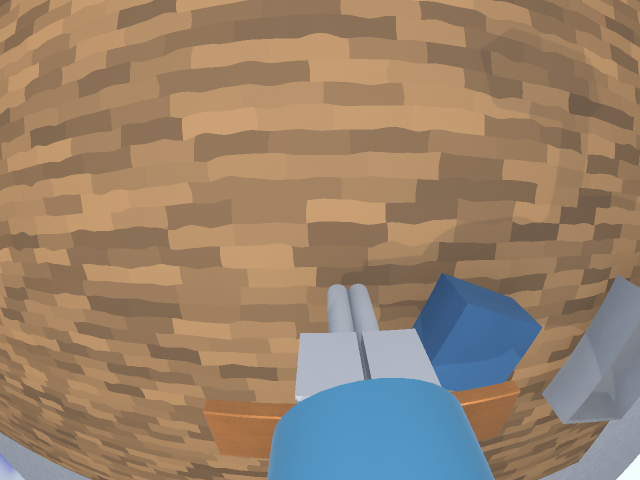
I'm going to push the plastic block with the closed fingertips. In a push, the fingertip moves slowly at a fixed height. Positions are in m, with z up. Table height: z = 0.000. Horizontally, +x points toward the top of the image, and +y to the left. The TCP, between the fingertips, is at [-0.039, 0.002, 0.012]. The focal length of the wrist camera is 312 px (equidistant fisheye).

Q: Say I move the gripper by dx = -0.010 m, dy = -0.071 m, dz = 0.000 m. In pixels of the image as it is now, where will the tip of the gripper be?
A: [467, 309]

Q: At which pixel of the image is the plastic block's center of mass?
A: [471, 338]

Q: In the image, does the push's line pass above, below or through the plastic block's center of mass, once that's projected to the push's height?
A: Above it

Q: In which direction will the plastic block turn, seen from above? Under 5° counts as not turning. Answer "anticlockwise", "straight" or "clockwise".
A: clockwise

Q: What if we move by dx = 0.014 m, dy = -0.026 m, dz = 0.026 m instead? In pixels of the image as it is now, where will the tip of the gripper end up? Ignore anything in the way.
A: [411, 297]

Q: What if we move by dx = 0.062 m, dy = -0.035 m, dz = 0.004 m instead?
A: [425, 182]

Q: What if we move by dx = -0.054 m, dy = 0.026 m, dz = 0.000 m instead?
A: [301, 374]
